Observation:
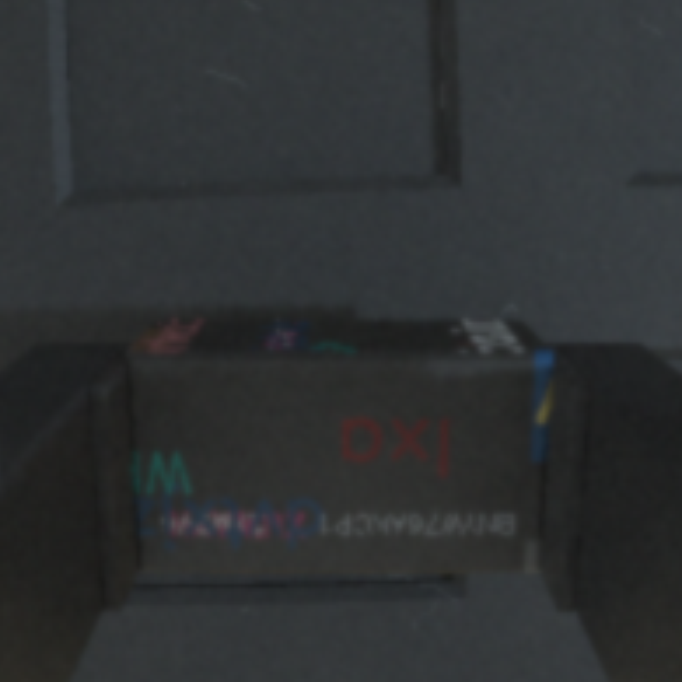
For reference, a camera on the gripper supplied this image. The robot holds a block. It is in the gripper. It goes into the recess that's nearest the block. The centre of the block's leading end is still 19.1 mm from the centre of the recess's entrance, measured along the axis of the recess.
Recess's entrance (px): (269, 485)
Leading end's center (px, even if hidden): (339, 417)
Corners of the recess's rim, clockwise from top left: (81, 379), (451, 367), (453, 586), (102, 592)
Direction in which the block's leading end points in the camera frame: [0.00, -0.25, 0.97]
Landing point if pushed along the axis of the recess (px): (342, 387)
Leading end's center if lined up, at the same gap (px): (256, 528)
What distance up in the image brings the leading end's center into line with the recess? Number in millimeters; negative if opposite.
-14.2
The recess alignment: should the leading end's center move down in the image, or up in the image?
Down
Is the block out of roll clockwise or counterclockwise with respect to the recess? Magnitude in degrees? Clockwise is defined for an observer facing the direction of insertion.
Clockwise, 2°
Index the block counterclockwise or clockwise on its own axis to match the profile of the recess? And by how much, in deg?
Counterclockwise, 2°
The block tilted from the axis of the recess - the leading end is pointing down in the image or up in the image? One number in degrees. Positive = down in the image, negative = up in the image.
-2
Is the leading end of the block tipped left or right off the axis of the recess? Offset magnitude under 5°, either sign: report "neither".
neither
